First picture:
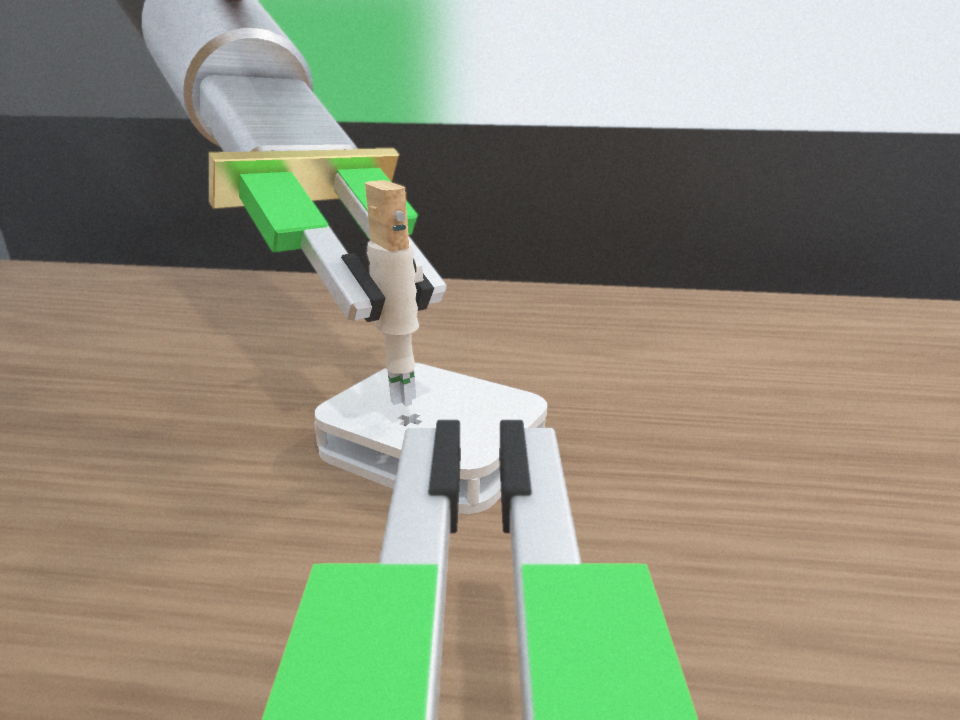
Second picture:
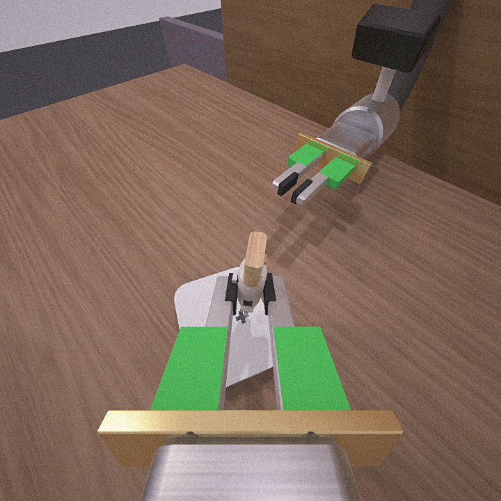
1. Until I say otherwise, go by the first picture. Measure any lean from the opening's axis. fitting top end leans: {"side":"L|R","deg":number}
{"side":"L","deg":2}
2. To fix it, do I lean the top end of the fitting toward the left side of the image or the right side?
Right side
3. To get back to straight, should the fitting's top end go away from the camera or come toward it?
Away
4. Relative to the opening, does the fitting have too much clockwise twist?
Yes.
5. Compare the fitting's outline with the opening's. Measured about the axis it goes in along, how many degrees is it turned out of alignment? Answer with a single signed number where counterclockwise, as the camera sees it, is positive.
-29 degrees
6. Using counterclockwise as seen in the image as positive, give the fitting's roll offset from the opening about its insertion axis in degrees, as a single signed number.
-29
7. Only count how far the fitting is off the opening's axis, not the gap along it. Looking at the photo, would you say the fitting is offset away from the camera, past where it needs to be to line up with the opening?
No
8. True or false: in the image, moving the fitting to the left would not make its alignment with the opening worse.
False
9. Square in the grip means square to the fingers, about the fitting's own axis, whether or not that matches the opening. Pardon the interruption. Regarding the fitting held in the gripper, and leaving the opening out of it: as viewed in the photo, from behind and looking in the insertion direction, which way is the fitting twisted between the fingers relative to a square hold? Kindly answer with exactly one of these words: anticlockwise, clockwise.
clockwise
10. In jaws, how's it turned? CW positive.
+8°
